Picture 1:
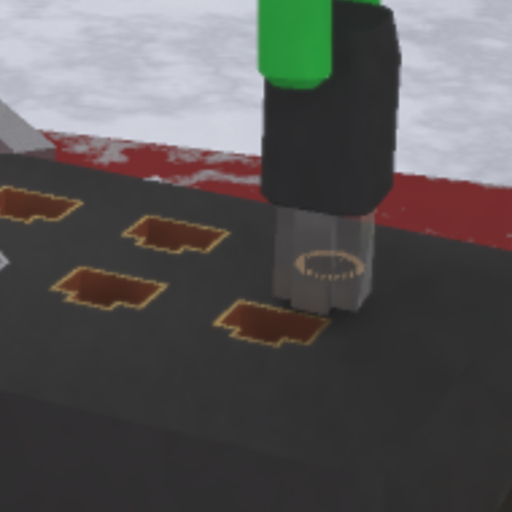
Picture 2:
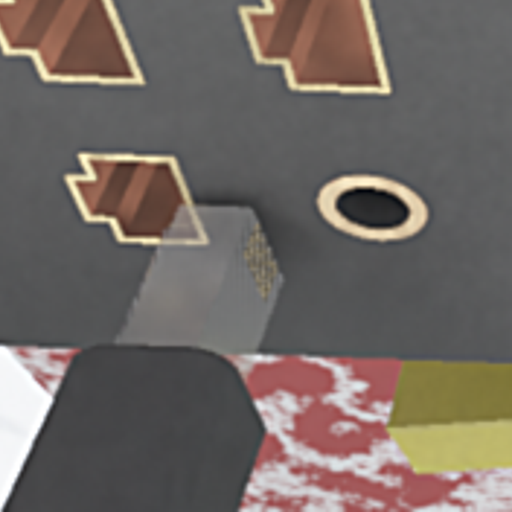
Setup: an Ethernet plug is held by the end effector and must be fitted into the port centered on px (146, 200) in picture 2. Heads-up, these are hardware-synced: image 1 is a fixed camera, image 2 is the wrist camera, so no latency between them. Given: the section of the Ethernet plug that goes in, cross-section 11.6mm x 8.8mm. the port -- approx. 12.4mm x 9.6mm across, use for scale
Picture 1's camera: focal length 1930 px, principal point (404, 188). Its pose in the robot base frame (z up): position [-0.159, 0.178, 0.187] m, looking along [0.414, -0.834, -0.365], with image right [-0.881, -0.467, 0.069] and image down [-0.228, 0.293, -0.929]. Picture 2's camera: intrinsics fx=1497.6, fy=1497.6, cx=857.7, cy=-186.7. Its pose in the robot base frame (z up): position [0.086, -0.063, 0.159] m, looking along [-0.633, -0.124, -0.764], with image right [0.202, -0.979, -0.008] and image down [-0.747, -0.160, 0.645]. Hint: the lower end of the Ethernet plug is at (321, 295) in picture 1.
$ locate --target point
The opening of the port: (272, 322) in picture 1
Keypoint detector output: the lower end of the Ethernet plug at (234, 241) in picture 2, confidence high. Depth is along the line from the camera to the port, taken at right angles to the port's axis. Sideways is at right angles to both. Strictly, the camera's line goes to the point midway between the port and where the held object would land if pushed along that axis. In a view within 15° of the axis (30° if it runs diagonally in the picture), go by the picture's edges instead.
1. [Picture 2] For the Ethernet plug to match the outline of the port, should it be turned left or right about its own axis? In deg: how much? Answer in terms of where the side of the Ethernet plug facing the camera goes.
right, 3 deg
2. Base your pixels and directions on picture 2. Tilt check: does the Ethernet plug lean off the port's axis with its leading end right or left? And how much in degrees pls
right, 1 deg
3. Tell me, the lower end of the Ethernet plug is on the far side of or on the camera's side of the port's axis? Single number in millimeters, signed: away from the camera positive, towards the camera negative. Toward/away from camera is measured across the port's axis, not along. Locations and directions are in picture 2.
0
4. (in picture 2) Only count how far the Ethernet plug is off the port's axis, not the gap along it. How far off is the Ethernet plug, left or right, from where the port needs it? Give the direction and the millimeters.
9 mm right
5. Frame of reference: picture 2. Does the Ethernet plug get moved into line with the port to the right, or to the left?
left
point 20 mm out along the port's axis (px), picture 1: (279, 181)
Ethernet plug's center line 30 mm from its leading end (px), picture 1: (332, 85)
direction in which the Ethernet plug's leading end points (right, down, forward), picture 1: [-0.06, 0.92, 0.38]
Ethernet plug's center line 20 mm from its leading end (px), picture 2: (151, 446)
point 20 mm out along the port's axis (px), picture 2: (56, 403)
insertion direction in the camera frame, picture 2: [0.01, -0.65, 0.76]
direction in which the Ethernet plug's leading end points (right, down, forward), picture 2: [0.03, -0.64, 0.76]
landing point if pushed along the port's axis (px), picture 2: (239, 227)
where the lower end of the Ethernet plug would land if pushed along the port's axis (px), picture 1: (321, 305)
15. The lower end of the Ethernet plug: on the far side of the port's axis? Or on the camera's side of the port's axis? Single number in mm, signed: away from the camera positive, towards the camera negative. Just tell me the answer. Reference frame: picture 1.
6
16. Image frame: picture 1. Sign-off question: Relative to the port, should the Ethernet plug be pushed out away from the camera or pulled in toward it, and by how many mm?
In toward the camera, 6 mm
